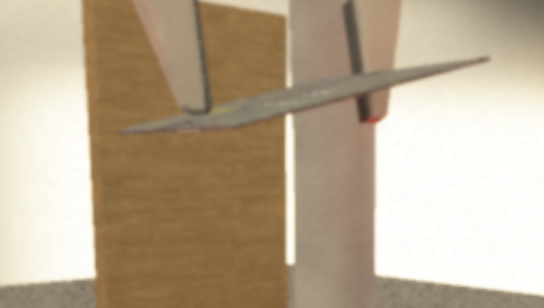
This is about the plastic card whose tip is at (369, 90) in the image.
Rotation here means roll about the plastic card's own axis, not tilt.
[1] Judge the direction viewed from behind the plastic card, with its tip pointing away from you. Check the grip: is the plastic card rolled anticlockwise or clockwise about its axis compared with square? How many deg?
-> Clockwise, 16.0 deg
